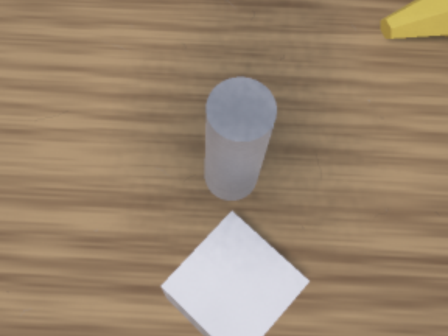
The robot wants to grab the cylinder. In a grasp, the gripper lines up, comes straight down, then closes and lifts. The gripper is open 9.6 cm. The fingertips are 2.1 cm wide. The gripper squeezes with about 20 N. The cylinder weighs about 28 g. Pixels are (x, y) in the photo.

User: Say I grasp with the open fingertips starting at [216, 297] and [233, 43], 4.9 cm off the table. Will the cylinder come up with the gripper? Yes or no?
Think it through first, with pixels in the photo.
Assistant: Way in: clear.
The fingers overlap it by 2.3 cm from their tips.
Width at the pads: 2.6 cm
Once gripped, the pads press on it head-on.
Weight: about 28 g
Center of mass: [235, 146], 0.3 cm horizontally from the middle of where it's gripped
The pads can hold that.
Answer: Yes
